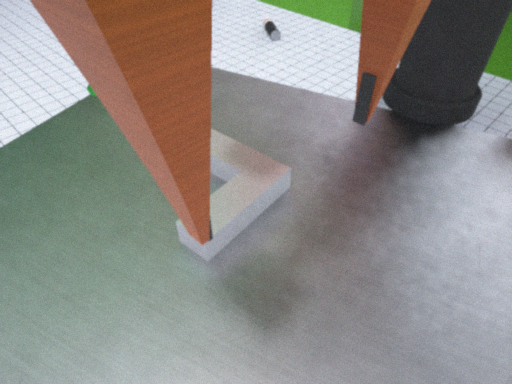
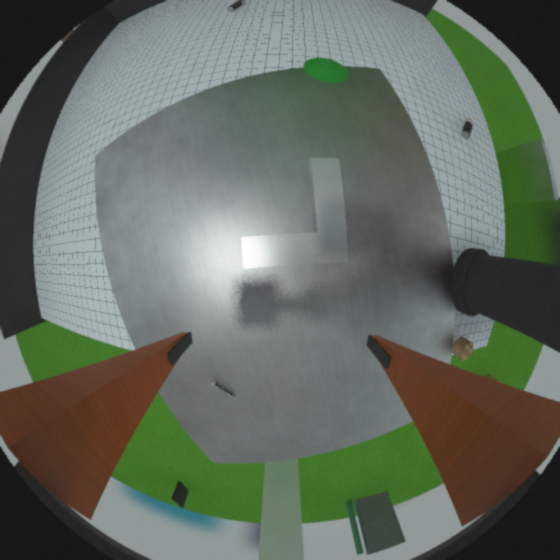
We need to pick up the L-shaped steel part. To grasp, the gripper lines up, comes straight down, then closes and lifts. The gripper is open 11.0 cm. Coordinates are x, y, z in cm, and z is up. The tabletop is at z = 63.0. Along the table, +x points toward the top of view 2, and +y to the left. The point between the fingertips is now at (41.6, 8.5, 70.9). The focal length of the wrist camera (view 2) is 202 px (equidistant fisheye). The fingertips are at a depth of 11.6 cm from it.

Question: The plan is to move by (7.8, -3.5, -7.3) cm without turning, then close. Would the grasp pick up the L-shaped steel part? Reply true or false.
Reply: true

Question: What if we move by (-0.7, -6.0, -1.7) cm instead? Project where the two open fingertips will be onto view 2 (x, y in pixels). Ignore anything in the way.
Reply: (286, 340) and (420, 332)

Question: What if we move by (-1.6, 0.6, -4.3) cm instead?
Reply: (207, 333) and (338, 336)

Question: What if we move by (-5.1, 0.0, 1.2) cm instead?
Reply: (199, 408) and (359, 410)

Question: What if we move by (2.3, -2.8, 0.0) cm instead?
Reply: (232, 303) and (408, 303)
